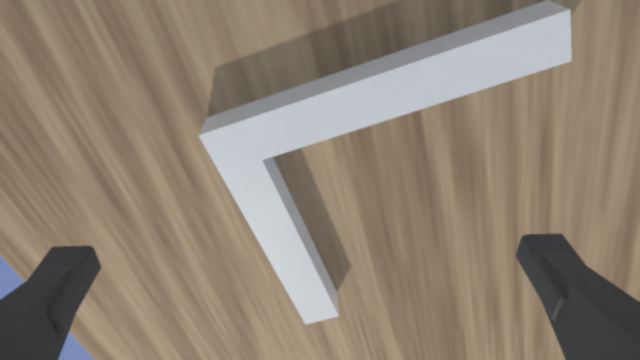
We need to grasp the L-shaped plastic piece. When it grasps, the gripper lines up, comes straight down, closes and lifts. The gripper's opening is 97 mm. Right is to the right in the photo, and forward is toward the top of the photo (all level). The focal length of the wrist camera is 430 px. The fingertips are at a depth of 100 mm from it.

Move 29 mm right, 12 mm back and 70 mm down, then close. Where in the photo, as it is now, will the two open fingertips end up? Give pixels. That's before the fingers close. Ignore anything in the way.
(259, 152) and (510, 146)

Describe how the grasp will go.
A finger hits the L-shaped plastic piece on the way in.
